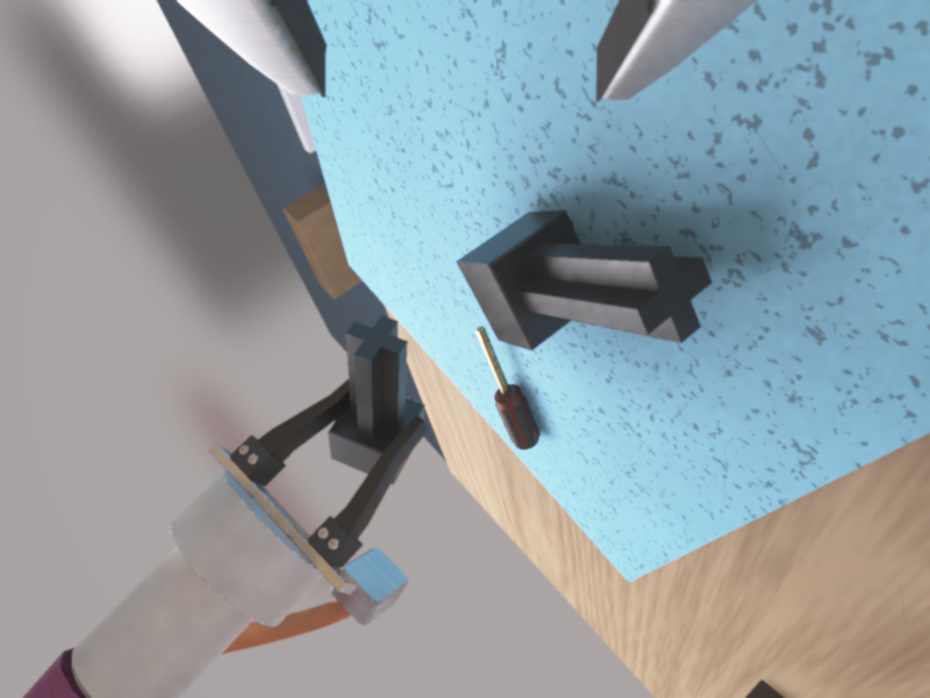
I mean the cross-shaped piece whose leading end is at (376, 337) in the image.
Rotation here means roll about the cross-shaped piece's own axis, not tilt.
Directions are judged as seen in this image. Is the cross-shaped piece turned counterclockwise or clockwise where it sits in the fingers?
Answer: counterclockwise
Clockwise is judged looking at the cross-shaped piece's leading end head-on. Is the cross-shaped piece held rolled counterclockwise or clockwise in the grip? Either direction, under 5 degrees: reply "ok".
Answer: counterclockwise
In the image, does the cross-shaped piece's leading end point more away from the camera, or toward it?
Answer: toward
